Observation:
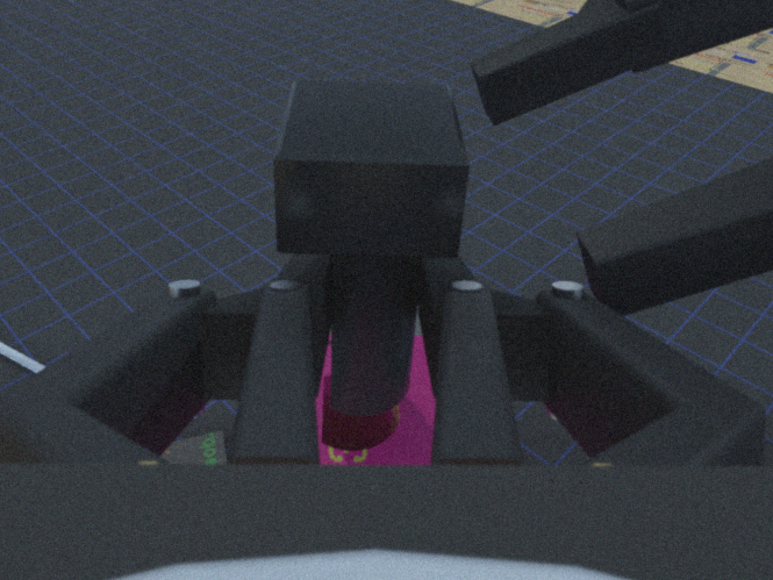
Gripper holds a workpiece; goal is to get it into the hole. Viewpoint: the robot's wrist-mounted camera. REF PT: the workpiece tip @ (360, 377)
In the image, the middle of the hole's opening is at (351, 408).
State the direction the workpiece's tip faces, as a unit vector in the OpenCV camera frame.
[-0.04, 0.85, 0.52]
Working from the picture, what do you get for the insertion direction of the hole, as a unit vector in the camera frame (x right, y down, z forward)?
[-0.07, 0.84, 0.54]
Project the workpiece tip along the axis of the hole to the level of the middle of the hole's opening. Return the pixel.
(359, 399)
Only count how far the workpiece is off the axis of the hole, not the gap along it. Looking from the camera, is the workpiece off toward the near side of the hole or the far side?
Far side
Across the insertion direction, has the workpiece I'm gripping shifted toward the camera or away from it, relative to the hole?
It has shifted away from the camera.
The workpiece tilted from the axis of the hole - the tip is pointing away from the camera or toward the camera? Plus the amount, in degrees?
Toward, 1.6°
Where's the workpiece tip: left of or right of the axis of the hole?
Right
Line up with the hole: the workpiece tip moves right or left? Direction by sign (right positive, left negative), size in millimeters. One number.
-1.6
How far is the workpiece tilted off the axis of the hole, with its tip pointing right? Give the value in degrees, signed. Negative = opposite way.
1.4
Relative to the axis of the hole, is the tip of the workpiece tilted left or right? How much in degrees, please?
Right, 1.4°
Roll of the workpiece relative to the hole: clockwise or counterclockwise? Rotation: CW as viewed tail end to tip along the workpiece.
Clockwise
